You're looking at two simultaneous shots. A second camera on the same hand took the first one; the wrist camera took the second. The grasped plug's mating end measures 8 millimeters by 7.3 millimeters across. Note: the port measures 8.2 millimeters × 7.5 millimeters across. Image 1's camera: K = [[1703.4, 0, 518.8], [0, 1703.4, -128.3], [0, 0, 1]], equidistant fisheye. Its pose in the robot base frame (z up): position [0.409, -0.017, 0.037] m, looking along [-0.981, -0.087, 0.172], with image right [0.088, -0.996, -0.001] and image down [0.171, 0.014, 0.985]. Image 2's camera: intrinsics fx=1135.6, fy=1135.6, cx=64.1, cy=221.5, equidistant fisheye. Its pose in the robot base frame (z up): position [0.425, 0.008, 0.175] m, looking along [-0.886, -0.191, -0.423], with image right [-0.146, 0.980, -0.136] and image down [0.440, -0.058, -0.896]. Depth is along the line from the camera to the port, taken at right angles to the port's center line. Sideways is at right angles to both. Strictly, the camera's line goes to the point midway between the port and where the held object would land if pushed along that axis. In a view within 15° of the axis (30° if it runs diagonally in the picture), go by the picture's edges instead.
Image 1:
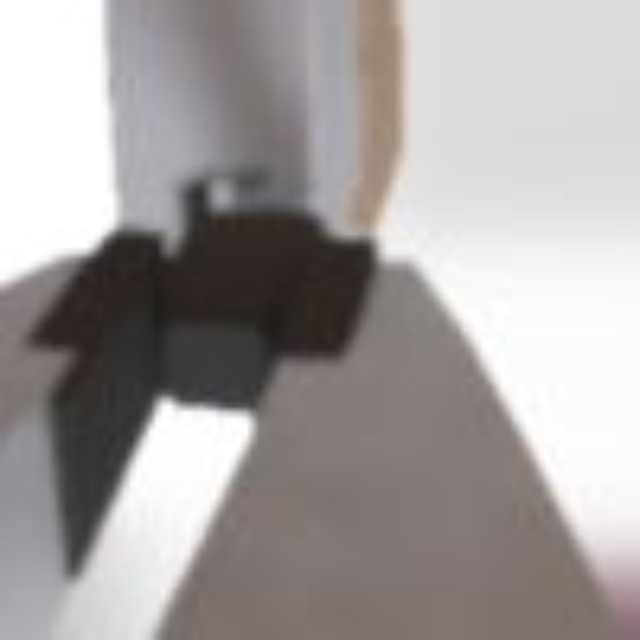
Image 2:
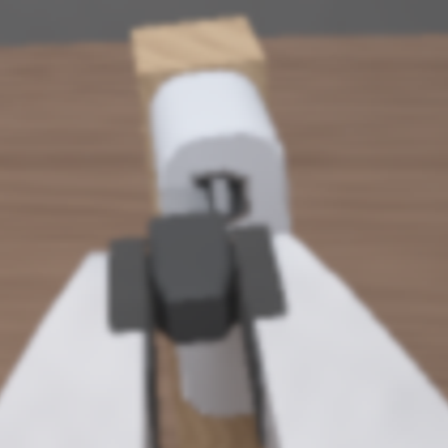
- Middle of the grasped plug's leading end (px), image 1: (280, 221)
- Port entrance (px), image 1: (220, 215)
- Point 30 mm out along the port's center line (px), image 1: (144, 350)
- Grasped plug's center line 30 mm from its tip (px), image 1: (225, 349)
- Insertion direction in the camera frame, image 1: [0.04, -0.17, 0.98]
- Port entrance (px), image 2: (221, 198)
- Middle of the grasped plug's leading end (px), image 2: (185, 208)
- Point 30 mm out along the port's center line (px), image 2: (243, 286)
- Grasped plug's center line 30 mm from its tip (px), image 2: (195, 305)
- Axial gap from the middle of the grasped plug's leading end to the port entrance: 0.15 cm
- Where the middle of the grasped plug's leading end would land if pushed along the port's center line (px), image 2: (184, 204)
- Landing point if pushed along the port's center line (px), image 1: (282, 215)
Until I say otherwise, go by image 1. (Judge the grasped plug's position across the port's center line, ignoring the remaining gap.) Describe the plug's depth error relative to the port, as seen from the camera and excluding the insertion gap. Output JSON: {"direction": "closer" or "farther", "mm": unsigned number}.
{"direction": "closer", "mm": 3.1}
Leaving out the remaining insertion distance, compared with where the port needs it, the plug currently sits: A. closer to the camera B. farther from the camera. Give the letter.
A
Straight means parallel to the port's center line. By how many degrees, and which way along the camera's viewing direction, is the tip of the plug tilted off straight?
3° away from the camera
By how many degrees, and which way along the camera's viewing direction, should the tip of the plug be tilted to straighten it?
3° toward the camera
